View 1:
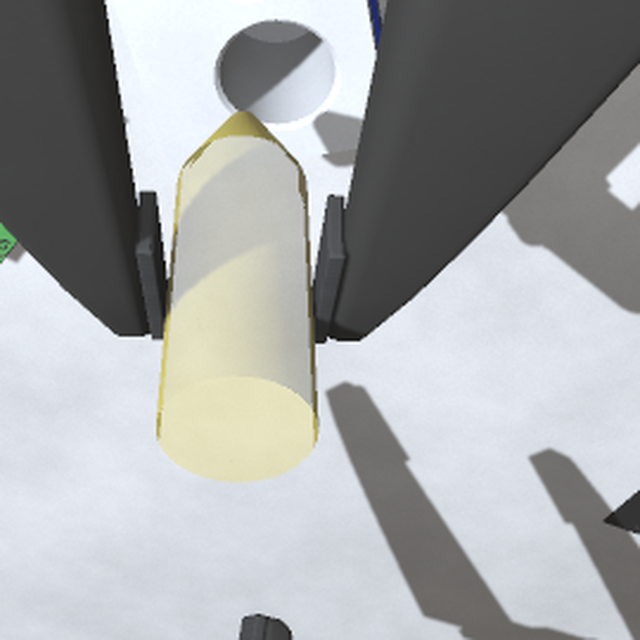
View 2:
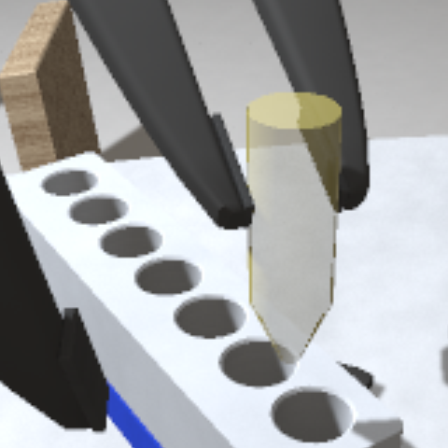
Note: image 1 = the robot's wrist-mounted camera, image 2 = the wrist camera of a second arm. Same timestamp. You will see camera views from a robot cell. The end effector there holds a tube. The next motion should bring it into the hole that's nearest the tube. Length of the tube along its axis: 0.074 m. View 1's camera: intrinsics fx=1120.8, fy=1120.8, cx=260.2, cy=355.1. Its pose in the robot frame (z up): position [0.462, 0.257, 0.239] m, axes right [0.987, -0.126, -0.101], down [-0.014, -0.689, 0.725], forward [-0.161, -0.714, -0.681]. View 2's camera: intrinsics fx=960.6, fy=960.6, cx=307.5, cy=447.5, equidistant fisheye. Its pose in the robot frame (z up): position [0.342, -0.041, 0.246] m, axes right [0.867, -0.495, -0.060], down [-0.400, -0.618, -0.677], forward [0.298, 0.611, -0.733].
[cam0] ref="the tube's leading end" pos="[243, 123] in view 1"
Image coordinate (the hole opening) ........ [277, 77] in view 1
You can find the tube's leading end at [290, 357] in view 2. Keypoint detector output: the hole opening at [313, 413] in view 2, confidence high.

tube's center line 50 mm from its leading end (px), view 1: [239, 310]
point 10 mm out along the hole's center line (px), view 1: [277, 105]
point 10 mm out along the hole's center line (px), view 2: [314, 387]
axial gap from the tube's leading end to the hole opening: 20.6 mm
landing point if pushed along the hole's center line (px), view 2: [289, 412]
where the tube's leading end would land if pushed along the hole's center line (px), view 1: [244, 64]
